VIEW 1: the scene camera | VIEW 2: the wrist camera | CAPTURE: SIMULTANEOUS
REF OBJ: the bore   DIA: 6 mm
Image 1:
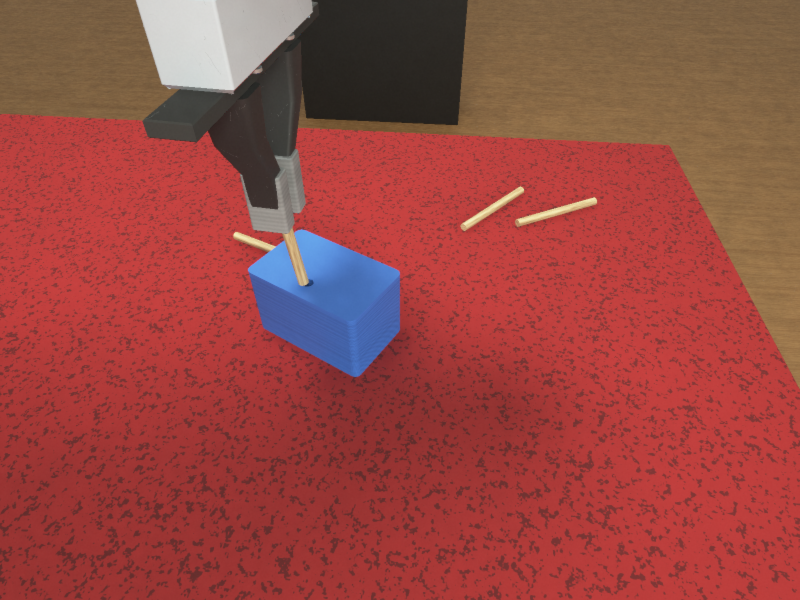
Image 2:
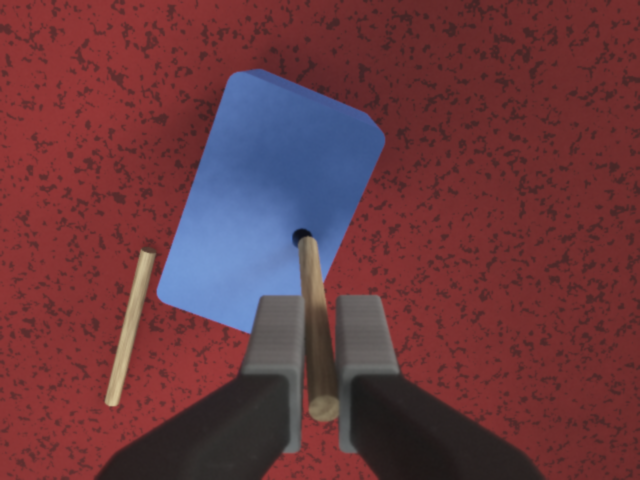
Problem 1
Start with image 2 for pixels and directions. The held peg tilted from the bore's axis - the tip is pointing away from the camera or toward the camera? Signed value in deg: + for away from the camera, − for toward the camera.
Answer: -4
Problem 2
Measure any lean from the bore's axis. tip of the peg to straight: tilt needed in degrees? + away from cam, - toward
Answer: +4°
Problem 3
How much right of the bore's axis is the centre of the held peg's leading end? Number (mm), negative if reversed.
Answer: 1.9
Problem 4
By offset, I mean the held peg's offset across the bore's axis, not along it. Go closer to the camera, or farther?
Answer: Closer.
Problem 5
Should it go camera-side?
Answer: Yes.
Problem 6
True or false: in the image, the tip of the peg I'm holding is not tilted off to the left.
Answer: False
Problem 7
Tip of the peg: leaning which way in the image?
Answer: Left
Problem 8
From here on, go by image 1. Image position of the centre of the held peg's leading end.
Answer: [303, 281]
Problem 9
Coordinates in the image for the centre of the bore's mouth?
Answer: [307, 282]
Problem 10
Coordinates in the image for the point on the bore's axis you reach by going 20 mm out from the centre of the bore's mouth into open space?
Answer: [303, 253]
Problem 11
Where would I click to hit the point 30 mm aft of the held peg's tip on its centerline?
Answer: [289, 238]
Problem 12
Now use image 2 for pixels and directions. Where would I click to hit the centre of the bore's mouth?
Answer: [301, 238]
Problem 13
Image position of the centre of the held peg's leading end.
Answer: [307, 245]
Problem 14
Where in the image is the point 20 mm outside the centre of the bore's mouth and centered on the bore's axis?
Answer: [299, 262]
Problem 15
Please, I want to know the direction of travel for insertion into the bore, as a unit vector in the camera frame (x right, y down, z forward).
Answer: [0.00, -0.32, 0.95]
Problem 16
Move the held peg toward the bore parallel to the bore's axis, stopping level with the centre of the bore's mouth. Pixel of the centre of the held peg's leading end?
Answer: [307, 243]
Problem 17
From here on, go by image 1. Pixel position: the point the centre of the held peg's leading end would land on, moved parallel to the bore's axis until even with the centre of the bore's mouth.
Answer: [303, 284]
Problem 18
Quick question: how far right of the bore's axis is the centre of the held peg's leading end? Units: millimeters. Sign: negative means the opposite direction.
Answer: -2.2
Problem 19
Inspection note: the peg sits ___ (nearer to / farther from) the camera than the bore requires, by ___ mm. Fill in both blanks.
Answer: Nearer to, 0.9 mm
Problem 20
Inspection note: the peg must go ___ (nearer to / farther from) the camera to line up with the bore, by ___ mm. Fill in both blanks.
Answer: Farther from, 0.9 mm
